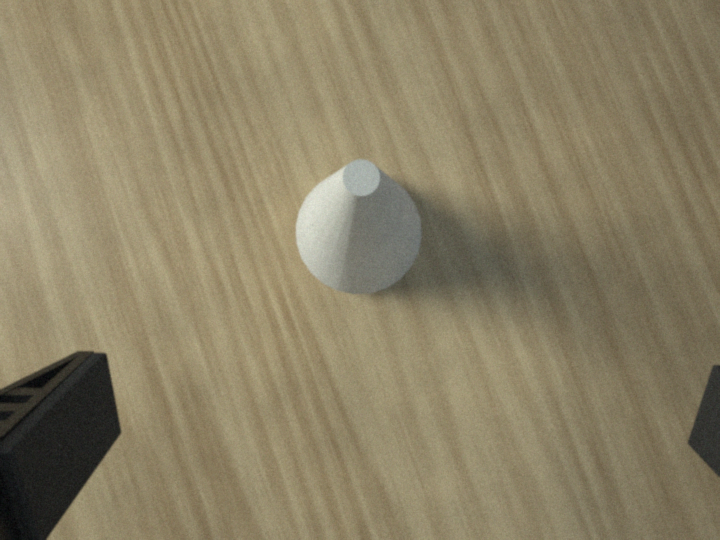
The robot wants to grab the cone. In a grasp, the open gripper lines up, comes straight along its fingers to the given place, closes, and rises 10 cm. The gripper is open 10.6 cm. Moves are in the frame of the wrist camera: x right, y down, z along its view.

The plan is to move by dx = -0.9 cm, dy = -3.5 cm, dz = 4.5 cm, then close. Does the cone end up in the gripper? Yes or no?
No

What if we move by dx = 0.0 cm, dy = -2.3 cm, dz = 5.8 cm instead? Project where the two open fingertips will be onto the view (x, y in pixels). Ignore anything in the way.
(214, 267) and (561, 275)

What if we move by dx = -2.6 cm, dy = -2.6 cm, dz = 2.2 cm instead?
(50, 252) and (514, 263)

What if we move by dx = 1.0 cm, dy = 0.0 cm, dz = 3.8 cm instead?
(229, 355) and (634, 363)

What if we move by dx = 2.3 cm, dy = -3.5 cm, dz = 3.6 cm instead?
(278, 219) and (687, 228)
